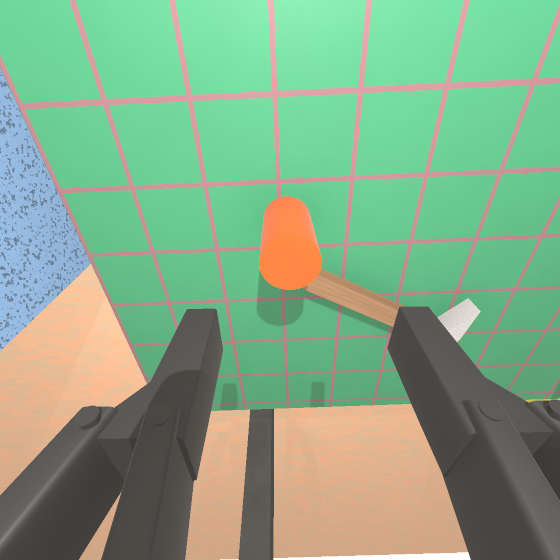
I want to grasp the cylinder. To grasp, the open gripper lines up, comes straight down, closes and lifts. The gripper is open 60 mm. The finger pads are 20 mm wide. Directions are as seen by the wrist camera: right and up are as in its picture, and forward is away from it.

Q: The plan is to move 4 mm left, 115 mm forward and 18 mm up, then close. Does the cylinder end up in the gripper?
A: No

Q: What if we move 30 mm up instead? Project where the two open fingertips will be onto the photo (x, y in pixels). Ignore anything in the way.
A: (220, 245) and (392, 243)

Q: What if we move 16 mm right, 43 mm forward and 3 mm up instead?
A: (271, 309) and (392, 307)

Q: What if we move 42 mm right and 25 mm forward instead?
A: (329, 320) and (467, 319)

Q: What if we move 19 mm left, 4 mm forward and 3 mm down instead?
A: (170, 338) and (337, 336)

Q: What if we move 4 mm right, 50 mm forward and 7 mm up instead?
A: (246, 299) and (362, 298)

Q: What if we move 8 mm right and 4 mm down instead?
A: (244, 342) and (416, 340)

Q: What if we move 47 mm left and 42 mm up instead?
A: (85, 210) and (259, 209)

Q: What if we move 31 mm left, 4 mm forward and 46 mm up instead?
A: (136, 200) and (302, 198)
